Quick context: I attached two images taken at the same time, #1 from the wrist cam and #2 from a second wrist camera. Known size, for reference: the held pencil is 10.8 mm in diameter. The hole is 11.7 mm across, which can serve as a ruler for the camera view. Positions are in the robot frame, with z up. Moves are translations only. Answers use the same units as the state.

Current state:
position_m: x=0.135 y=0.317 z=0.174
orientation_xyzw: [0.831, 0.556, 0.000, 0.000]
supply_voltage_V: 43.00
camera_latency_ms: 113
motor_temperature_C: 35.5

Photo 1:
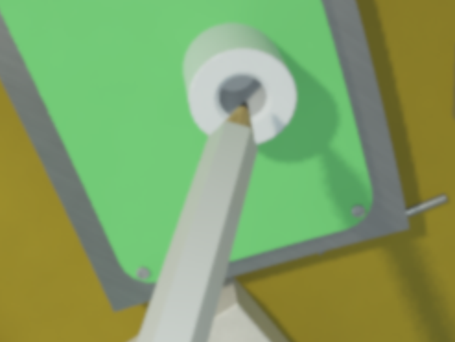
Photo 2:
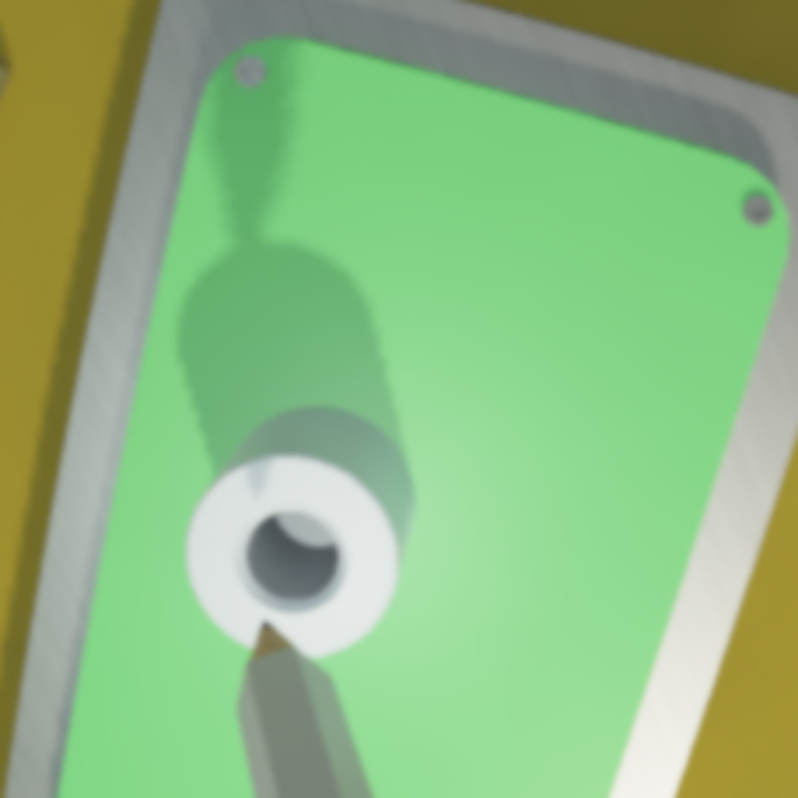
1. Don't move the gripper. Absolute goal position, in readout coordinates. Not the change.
x=0.135 y=0.317 z=0.174
